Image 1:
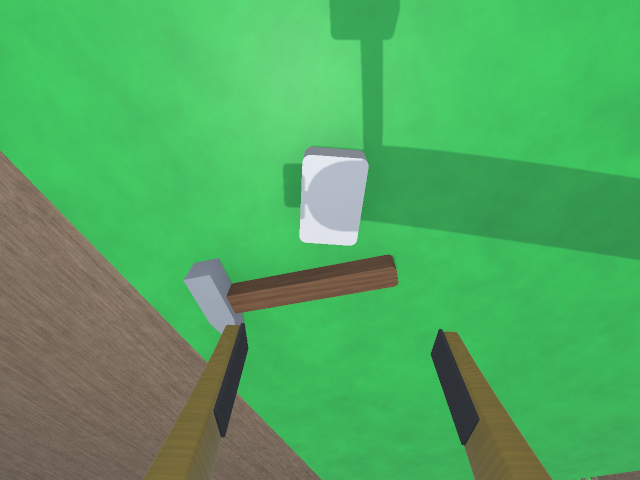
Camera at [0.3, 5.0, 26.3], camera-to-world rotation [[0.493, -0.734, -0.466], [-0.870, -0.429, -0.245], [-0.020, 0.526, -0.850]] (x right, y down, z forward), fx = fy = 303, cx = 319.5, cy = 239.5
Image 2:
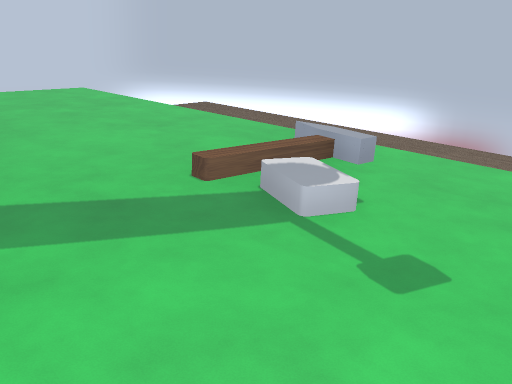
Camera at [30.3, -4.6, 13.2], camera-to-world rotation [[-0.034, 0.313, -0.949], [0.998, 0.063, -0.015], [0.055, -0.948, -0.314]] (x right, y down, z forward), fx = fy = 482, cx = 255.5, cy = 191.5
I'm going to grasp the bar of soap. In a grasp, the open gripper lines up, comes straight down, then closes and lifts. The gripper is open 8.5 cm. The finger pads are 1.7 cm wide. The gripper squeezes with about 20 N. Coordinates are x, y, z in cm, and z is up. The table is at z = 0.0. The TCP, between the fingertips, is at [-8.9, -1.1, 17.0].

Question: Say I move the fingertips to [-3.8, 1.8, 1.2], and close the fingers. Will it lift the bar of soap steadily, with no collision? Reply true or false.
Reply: false

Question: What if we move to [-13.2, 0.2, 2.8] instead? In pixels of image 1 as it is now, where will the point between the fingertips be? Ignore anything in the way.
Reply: [297, 235]

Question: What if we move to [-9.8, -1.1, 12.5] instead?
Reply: [329, 287]

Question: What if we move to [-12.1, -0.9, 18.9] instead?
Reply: [300, 413]

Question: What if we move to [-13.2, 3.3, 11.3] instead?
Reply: [243, 282]

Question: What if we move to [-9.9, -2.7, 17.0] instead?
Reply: [356, 361]

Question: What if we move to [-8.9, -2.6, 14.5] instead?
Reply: [361, 310]

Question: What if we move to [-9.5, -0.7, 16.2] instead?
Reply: [326, 330]

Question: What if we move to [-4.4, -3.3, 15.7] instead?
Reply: [434, 273]
